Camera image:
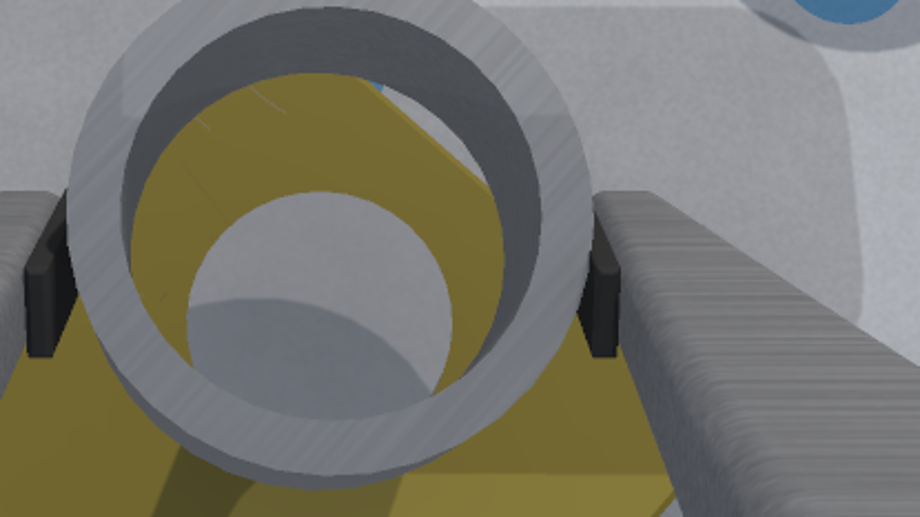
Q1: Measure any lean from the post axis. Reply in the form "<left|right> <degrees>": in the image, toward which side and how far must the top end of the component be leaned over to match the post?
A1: left 4
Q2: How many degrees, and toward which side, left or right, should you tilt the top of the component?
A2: 4 degrees, left
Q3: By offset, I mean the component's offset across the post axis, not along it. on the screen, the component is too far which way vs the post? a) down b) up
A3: b
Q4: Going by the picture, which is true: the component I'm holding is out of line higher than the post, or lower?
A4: higher
